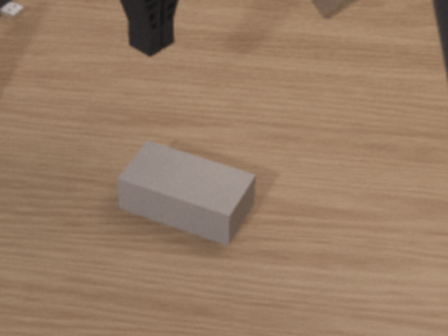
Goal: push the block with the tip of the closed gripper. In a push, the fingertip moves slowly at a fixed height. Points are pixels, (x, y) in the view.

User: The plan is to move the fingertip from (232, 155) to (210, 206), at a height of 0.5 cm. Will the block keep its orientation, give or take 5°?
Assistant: No.
